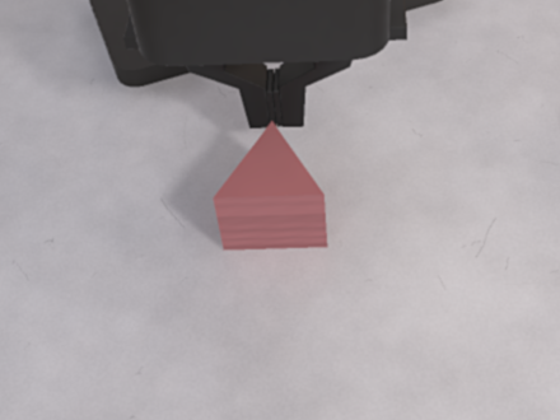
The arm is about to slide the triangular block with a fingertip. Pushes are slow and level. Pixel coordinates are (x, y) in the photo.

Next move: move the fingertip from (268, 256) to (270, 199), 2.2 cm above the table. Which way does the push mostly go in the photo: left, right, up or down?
up

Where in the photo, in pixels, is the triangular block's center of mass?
(273, 197)

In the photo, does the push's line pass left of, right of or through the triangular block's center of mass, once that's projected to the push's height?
Through it

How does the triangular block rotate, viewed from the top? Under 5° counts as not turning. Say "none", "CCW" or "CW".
none
